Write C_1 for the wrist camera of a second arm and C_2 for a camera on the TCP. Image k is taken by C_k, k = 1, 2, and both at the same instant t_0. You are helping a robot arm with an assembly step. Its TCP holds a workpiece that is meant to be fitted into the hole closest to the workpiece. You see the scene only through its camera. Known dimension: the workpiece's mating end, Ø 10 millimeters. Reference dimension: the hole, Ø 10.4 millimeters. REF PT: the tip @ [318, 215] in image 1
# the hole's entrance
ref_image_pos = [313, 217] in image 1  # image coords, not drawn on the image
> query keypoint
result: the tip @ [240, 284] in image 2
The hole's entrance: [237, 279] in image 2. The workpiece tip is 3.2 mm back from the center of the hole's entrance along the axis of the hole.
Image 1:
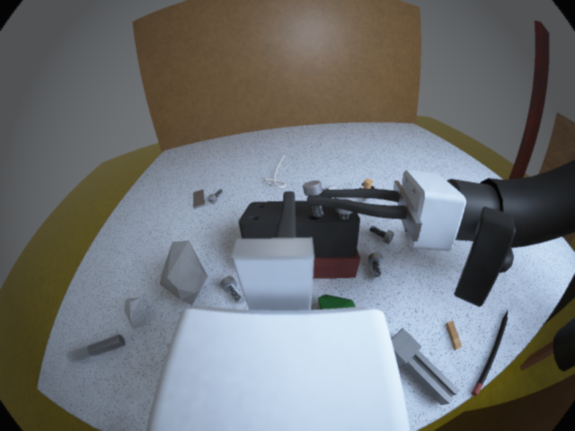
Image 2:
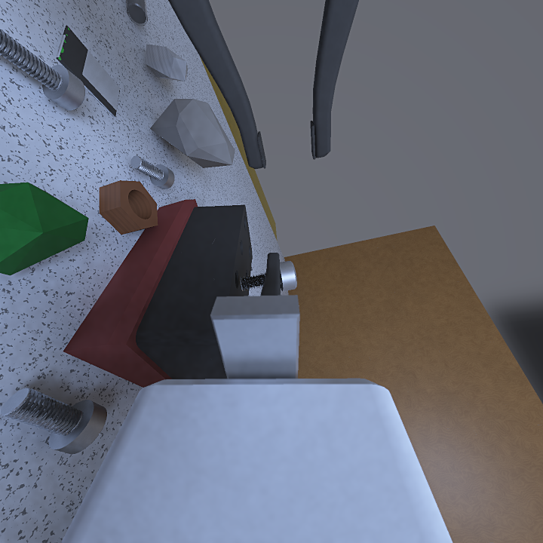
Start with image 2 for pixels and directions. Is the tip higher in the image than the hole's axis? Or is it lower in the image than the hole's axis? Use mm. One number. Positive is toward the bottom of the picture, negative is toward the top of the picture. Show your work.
Tip at [240, 284], hole at [237, 279]
Gap along the axis ≈ 3.2 mm
Pushed straight in, it lands at [235, 284]
Its miss has a component of 4.7 px toward the bottom of the picture
Scale that way ≈ 1.53 px/mm
Offset = 4.7 / 1.53 = 3.1 mm
=> 3.1
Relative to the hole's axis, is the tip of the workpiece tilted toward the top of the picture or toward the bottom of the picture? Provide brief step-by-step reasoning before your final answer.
Tip at [240, 284]
30 mm back along its center line: [286, 275]
If it were straight, that would be at [287, 282]
The difference has a component of 6.7 px toward the top of the picture
At about 1.54 px/mm, that's 6.7 / 1.54 = 4.4 mm
Its tail end leans asin(4.4 / 30) = 8° that way, so its tip points toward the bottom of the picture
=> down
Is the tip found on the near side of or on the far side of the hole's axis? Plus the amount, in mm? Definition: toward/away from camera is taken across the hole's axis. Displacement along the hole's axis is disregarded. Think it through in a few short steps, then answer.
Image 2: tip at [240, 284], hole at [237, 279]
Image 1: tip at [318, 215], hole at [313, 217]
Let g be the gap along the axis, d the offset away from image 2's camera, and s the offset downward in image 2
s ≈ 3.1 mm
In image 2 it looks 2.3 mm out along the axis: 0.98 g + 0.19 d = 2.3
In image 1 it looks 5.1 mm across the axis (right is positive): -0.67 d + 0.74 s = 5.1
Solving: g = 3.2 mm, d = -4.2 mm
=> near side, 4.2 mm
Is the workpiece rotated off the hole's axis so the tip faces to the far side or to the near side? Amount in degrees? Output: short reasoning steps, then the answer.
If it were straight, the workpiece would be seen about 80° from end-on
It's seen about 87° from end-on
Its tail end leans 87 - 80 = 7° to the far side, so its tip points to the near side
=> near side, 7°
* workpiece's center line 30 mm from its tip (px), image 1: [312, 188]
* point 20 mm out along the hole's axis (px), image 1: [313, 199]
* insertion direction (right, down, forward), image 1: [0.06, 0.90, 0.43]
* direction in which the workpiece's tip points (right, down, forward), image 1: [0.25, 0.88, 0.40]
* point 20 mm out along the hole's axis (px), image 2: [267, 278]
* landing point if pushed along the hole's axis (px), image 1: [318, 217]
